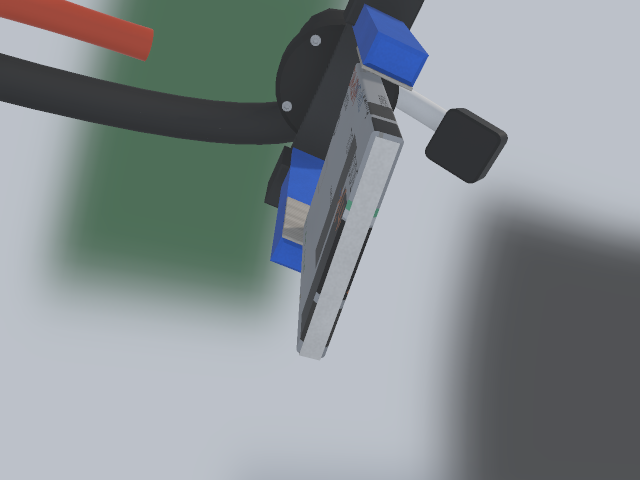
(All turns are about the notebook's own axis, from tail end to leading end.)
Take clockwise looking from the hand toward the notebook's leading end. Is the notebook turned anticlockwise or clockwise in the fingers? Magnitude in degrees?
7° clockwise
